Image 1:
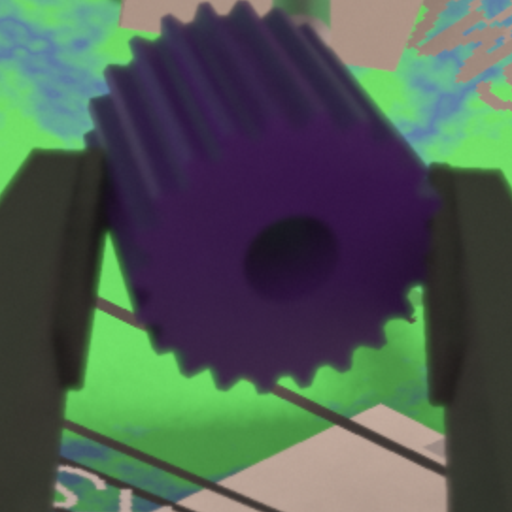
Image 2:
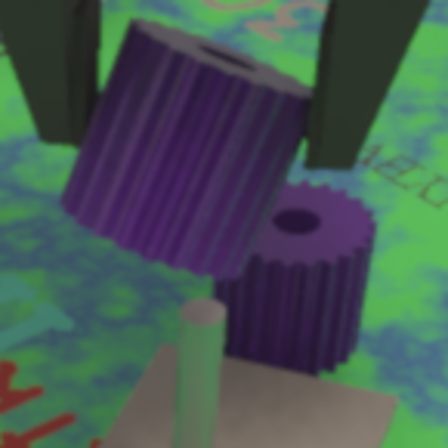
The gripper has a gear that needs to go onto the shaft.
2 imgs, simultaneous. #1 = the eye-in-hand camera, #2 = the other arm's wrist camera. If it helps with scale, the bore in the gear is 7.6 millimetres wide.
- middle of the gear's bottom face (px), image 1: (219, 125)
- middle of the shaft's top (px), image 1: (300, 36)
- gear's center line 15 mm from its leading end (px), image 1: (265, 209)
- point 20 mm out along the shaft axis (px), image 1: (296, 203)
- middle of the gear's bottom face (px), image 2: (150, 236)
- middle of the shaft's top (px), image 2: (203, 311)
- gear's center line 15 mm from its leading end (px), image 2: (200, 118)
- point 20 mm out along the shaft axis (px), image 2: (213, 172)
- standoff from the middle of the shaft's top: 11 mm
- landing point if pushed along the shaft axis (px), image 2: (147, 309)
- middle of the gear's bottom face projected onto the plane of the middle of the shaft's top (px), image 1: (226, 39)
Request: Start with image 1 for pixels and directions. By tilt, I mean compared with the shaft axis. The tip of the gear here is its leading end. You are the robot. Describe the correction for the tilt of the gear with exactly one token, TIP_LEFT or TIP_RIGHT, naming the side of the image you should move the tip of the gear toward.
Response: TIP_RIGHT
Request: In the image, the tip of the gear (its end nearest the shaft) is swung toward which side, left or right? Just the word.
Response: left
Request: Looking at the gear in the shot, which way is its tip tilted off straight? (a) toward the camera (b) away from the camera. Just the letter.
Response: b
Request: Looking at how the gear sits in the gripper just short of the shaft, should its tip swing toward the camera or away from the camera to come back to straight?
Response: Its tip should swing 23° toward the camera.
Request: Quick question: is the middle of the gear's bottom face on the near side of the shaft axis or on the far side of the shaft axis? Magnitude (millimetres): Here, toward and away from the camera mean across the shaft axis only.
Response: far side, 1 mm
